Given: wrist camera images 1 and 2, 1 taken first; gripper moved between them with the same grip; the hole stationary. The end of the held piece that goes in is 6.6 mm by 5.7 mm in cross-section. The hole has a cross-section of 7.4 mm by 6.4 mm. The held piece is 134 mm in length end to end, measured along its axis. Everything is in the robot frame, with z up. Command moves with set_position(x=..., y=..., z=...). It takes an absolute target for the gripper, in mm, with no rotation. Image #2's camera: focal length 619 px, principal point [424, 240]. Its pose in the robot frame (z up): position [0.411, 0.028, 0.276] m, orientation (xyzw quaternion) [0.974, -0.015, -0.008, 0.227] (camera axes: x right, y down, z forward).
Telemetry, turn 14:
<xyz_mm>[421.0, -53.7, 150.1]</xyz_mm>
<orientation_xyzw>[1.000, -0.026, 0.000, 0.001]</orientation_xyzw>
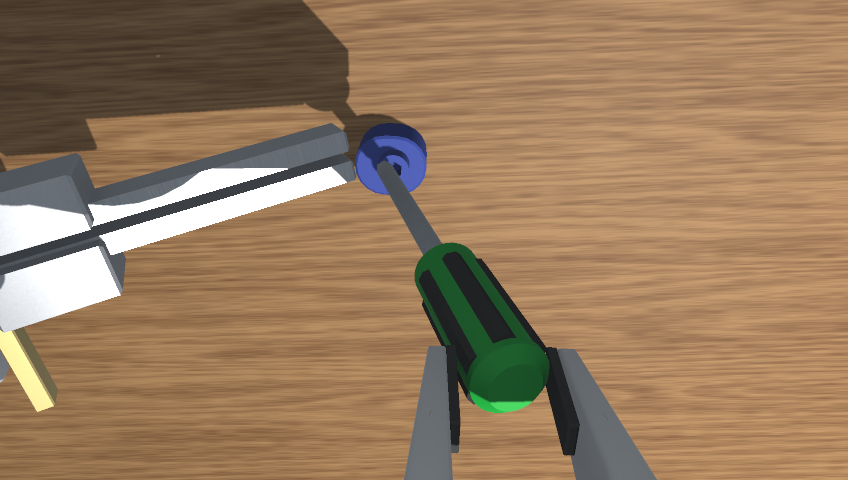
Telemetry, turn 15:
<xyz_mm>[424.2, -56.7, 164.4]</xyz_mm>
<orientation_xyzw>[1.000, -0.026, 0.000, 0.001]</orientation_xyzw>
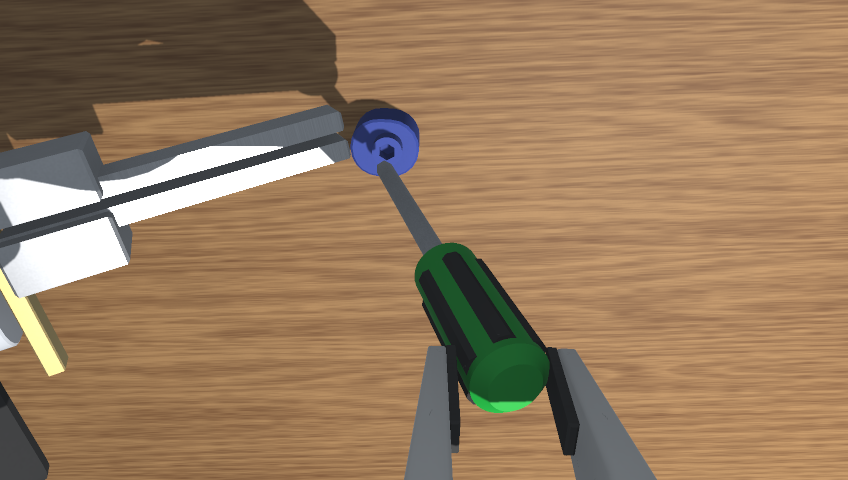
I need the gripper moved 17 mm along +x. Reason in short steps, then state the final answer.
Now at [424.2, -56.7, 164.4]
Move by [17.0, 0.0, 0.0]
x: 424.2 + 17.0 = 441.2
y: -56.7 + 0.0 = -56.7
z: 164.4 + 0.0 = 164.4
=> set_position(x=441.2, y=-56.7, z=164.4)
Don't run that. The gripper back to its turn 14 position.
set_position(x=421.0, y=-53.7, z=150.1)
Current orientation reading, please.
[1.000, -0.026, 0.000, 0.001]
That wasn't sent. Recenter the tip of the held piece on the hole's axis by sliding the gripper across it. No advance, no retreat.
set_position(x=424.3, y=-56.0, z=164.4)
